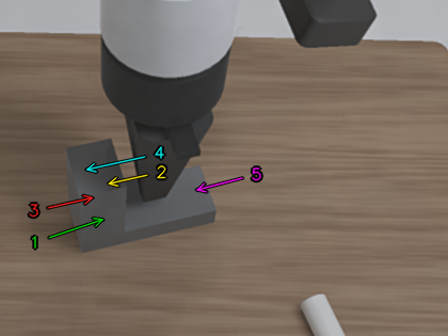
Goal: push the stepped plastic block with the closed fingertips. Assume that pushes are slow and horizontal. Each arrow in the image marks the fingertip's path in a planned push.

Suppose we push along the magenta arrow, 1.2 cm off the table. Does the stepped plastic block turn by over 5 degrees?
No.
